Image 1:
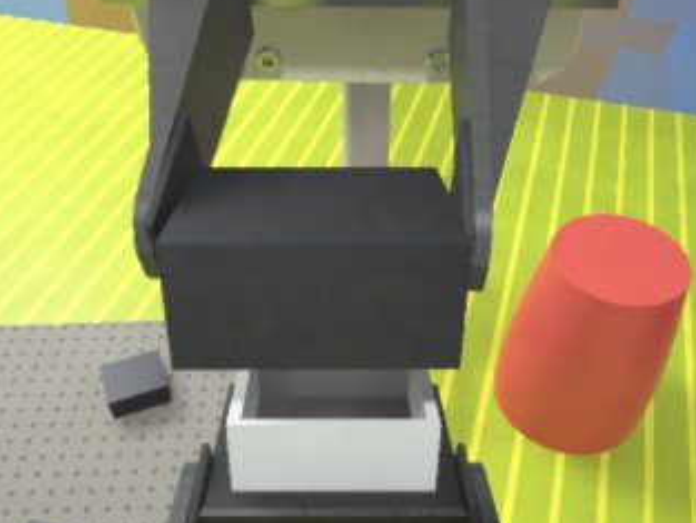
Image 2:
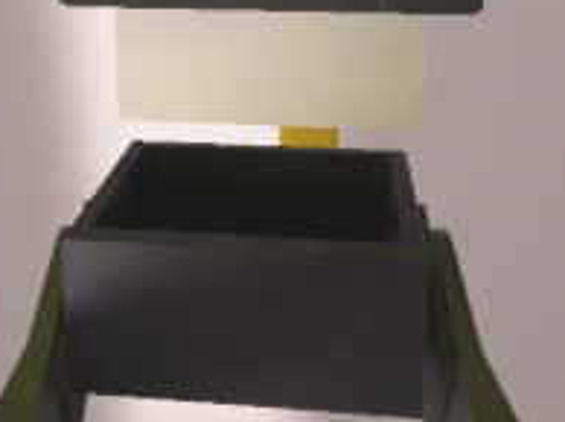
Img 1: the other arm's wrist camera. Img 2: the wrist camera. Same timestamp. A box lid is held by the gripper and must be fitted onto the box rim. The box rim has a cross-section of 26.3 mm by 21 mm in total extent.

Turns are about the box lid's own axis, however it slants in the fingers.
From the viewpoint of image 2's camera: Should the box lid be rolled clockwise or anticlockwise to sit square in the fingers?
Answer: Anticlockwise
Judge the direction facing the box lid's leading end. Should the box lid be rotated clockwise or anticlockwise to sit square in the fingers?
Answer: Anticlockwise
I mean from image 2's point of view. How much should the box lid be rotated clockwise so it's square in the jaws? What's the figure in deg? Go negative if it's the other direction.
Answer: -5.5
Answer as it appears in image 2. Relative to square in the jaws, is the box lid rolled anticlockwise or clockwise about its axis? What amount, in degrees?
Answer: Clockwise, 5.5 deg
